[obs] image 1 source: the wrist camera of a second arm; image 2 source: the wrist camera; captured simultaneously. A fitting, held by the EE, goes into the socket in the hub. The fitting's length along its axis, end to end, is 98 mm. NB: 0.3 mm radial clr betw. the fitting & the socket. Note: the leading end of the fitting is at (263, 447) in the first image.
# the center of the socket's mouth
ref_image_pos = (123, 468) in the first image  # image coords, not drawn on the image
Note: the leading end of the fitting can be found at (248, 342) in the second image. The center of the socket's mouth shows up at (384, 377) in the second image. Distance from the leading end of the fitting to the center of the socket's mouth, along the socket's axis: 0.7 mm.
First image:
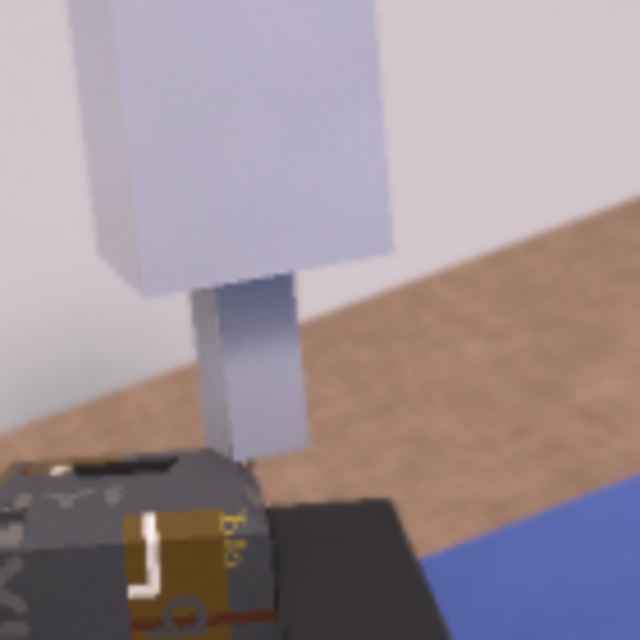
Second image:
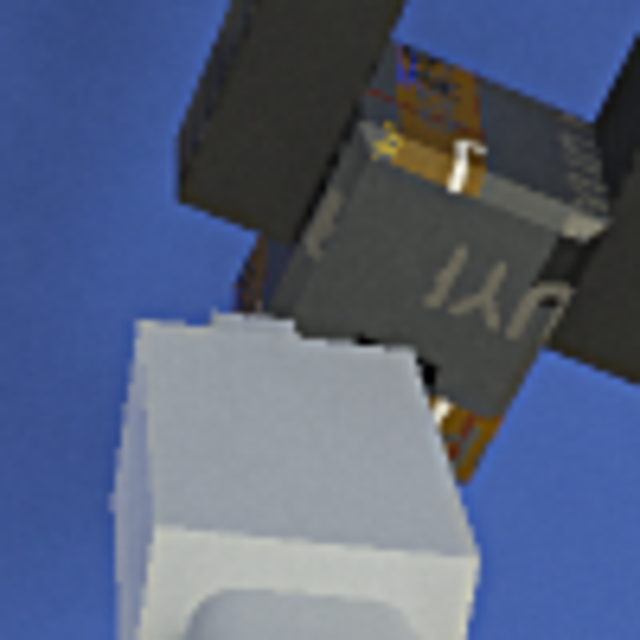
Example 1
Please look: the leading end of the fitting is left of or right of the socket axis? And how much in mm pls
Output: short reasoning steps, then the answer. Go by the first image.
Tip at (263, 447), socket at (123, 468)
Gap along the axis ≈ 0.7 mm
Pushed straight in, it lands at (263, 455)
Its miss has a component of 140.3 px right
Scale that way ≈ 13.07 px/mm
Offset = 140.3 / 13.07 = 10.7 mm
Answer: Right, 10.7 mm
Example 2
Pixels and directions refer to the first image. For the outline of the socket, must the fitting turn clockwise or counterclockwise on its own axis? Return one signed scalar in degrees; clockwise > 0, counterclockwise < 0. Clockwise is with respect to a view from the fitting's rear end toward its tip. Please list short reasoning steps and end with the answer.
Across its tip, its midline runs from (215, 456) to (309, 437)
Matched to the socket, that would run from (213, 452) to (312, 441)
So it's rolled about 15° counterclockwise
Answer: +15
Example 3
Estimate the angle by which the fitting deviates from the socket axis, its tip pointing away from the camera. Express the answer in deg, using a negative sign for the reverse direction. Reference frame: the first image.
+9
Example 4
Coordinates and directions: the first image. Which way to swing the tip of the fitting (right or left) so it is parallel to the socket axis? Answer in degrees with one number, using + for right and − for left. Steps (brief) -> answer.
Tip at (263, 447)
30 mm back along its center line: (224, 62)
If it were straight, that would be at (238, 53)
The difference has a component of 15.8 px left
At about 13.57 px/mm, that's 15.8 / 13.57 = 1.2 mm
Its rear end leans asin(1.2 / 30) = 2° that way, so its tip points right
Answer: -2
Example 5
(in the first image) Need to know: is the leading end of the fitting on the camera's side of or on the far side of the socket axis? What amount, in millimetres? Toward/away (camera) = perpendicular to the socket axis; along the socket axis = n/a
Far side, 1.2 mm
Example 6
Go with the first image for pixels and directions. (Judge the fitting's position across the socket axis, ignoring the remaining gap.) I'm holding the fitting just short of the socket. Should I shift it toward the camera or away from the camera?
I should shift it toward the camera.
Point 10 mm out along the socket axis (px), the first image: (114, 338)
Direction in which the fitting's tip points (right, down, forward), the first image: [0.08, 0.93, 0.35]
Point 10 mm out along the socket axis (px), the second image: (385, 445)
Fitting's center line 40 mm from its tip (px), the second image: (289, 580)
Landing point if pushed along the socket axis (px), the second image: (248, 338)
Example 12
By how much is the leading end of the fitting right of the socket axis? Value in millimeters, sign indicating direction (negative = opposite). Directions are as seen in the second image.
-10.3
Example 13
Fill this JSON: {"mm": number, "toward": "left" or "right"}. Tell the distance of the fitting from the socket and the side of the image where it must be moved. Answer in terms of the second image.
{"mm": 10.3, "toward": "right"}
